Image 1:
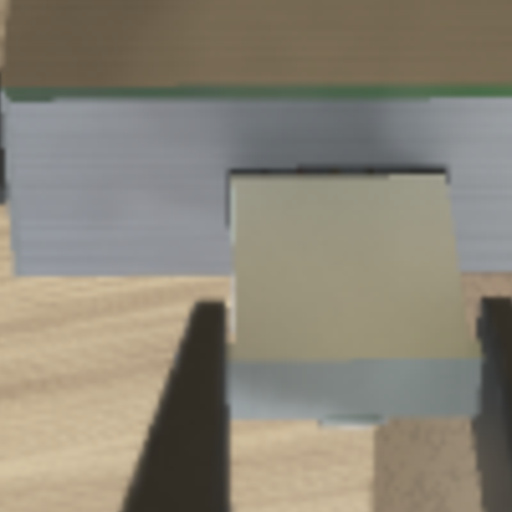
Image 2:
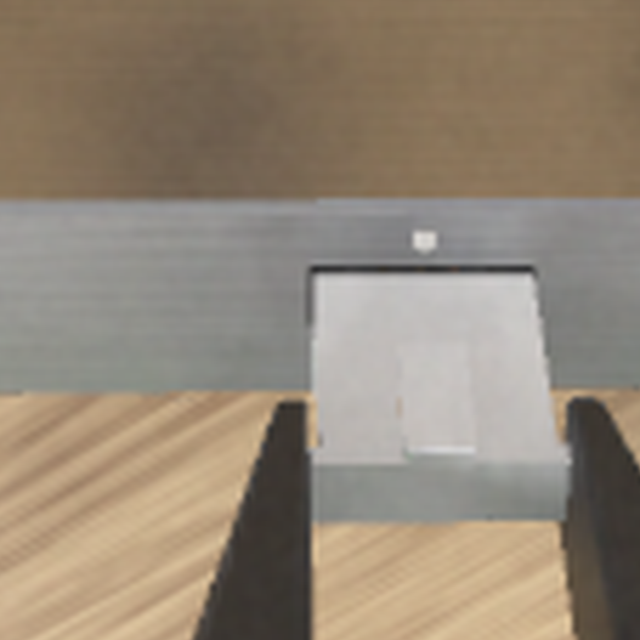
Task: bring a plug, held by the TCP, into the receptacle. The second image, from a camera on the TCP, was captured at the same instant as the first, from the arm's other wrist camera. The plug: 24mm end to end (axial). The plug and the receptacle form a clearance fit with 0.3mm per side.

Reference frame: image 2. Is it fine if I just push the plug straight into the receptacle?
Yes. It's lined up and straight, so slide it straight in.

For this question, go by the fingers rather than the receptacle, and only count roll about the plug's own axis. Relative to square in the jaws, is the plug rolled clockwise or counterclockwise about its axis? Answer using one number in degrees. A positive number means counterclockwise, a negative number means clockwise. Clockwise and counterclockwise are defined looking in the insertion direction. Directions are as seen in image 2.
0
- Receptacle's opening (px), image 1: (337, 196)
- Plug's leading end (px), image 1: (337, 199)
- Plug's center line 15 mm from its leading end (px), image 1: (347, 312)
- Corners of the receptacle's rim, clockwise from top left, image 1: (227, 168), (448, 166), (444, 224), (227, 226)
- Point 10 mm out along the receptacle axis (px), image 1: (343, 269)
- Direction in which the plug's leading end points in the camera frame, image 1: [-0.03, -0.65, 0.76]
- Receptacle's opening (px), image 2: (422, 296)
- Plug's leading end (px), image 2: (422, 299)
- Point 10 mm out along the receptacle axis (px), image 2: (428, 370)
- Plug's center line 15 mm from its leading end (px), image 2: (432, 414)
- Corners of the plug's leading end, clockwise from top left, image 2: (313, 273), (532, 271), (528, 324), (313, 326)
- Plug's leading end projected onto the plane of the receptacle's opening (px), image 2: (422, 296)
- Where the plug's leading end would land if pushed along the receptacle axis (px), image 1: (337, 196)
